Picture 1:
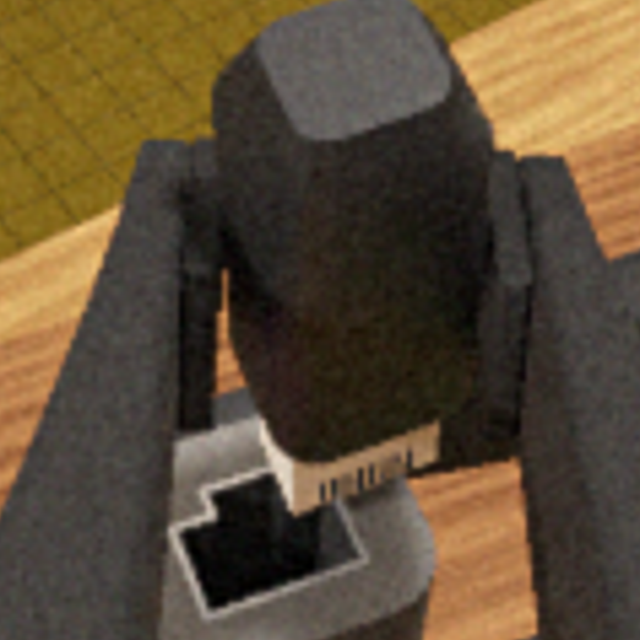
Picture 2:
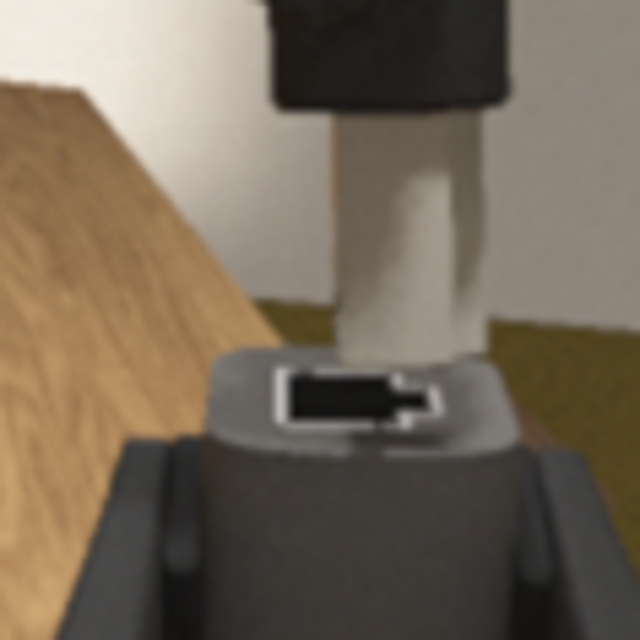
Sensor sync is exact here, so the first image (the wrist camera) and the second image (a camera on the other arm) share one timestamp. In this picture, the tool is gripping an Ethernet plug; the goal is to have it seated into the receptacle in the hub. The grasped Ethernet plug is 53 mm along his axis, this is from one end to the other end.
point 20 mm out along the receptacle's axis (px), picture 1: (276, 409)
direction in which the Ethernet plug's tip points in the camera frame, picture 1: [-0.01, 0.60, 0.80]
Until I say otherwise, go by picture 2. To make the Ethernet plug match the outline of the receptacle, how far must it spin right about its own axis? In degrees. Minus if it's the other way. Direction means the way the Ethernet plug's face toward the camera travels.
-0.3
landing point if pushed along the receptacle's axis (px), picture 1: (345, 483)
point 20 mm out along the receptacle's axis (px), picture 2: (352, 88)
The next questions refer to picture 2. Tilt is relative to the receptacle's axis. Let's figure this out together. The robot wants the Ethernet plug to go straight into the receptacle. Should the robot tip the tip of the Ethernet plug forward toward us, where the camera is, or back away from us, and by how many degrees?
Back away from us, 4.2 degrees.
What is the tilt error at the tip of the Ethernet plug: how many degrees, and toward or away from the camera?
4.2° toward the camera
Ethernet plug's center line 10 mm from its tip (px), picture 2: (388, 188)
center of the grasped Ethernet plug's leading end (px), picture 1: (348, 451)
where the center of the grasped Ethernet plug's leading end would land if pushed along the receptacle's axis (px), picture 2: (388, 431)
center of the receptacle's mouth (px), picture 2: (340, 398)
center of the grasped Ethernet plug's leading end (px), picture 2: (392, 353)
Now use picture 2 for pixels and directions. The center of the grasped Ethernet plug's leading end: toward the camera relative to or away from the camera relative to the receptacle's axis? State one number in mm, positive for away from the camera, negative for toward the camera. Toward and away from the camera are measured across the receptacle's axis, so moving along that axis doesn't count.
-7.3
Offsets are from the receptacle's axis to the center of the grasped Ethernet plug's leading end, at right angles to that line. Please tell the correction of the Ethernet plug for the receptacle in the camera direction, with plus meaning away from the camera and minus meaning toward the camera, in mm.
+7.3 mm
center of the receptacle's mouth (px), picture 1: (268, 545)
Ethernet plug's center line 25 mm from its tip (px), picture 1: (350, 292)
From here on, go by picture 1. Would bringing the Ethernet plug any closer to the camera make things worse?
No
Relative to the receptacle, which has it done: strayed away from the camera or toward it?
away
